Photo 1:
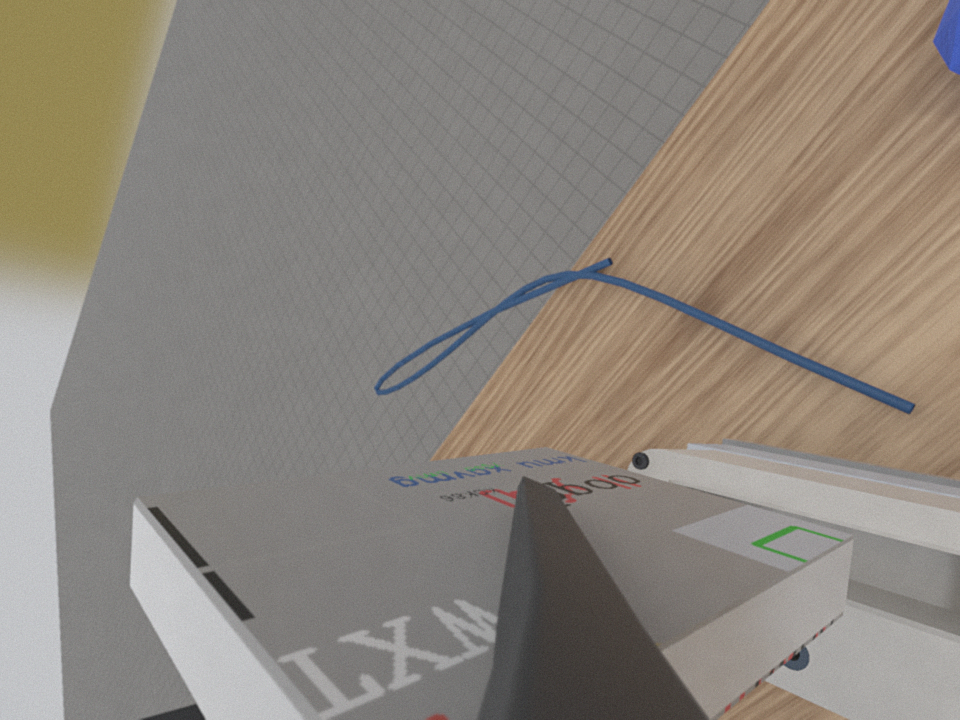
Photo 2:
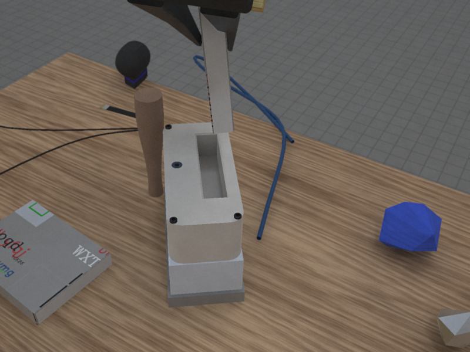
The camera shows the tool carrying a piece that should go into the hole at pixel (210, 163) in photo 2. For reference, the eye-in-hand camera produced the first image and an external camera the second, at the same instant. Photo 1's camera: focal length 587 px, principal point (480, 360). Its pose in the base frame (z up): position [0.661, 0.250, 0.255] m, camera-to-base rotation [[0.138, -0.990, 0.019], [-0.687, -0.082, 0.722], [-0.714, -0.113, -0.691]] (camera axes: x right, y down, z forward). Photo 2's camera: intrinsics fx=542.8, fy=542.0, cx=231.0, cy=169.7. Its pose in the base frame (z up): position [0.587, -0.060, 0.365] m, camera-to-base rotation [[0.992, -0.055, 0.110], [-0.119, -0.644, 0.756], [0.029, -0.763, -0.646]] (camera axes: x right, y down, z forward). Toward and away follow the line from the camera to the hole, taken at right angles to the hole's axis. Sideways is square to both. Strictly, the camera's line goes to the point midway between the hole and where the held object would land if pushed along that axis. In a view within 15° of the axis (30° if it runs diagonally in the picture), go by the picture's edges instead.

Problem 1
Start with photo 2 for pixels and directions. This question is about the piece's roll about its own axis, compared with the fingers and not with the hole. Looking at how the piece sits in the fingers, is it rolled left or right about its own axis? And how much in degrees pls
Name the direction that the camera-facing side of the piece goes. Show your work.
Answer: Across its leading end, its midline runs from (210, 105) to (228, 103)
Square in the fingers, that would run from (210, 103) to (228, 105)
So it's rolled about 19° right
=> Right, 19°
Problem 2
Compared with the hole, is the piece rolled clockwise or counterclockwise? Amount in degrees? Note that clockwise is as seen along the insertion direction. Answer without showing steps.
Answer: Clockwise, 1°
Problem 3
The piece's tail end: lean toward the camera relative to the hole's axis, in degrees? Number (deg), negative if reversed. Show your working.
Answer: If it were straight, the piece would be seen about 57° from end-on
It's seen about 58° from end-on
Its tail end leans 58 - 57 = 1° away from the camera, so its leading end points toward the camera
=> -1
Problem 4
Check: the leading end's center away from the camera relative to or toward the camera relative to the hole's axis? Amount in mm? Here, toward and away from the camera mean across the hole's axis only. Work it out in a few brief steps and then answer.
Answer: Photo 2: leading end at (219, 104), hole at (210, 163)
Photo 1: leading end at (666, 513), hole at (804, 551)
Let g be the gap along the axis, d the offset away from photo 2's camera, and s the offset to the right in photo 2
s ≈ 6.8 mm
In photo 2 it looks 49.8 mm out along the axis: 0.77 g + 0.64 d - 0.01 s = 49.8
In photo 1 it looks -18.7 mm across the axis (down is positive): -0.66 d - 0.75 s = -18.7
Solving: g = 47.6 mm, d = 20.6 mm
=> Away, 20.6 mm
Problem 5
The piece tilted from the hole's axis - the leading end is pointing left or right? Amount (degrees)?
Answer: Right, 6°
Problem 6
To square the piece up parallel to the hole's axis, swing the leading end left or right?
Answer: Left
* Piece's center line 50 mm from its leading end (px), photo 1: (534, 552)
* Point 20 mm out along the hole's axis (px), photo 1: (780, 559)
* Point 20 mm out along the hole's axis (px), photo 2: (210, 144)
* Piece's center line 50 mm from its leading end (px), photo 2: (214, 50)
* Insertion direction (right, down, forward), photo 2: [-0.03, 0.76, 0.65]
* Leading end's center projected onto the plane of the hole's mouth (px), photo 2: (218, 148)
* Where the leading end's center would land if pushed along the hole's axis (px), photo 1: (740, 503)
